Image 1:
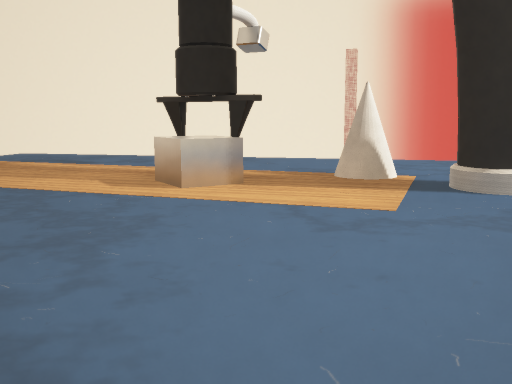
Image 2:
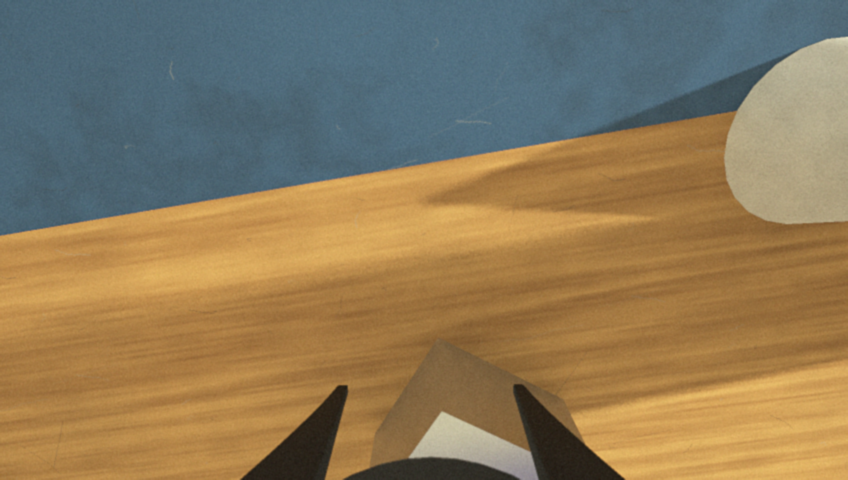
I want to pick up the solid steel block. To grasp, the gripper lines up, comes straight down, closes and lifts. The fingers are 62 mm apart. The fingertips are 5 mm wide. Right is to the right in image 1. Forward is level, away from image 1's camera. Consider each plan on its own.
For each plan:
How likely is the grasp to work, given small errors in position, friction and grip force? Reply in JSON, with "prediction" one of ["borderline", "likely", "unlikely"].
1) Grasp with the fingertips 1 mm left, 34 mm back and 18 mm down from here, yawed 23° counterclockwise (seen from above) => {"prediction": "unlikely"}
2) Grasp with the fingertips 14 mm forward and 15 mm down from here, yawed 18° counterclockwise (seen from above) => {"prediction": "unlikely"}
